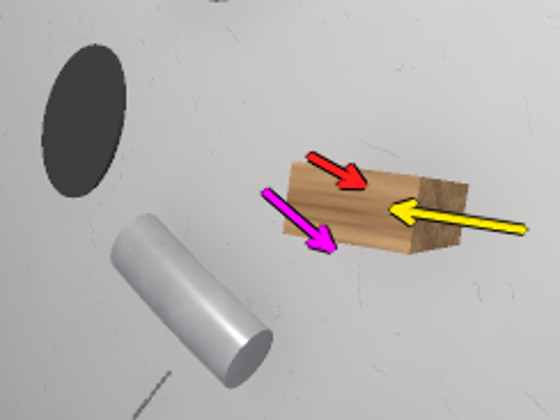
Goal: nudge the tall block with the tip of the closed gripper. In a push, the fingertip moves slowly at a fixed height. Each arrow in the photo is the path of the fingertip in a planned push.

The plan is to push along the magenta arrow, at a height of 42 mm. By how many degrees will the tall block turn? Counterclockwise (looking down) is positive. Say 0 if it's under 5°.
27
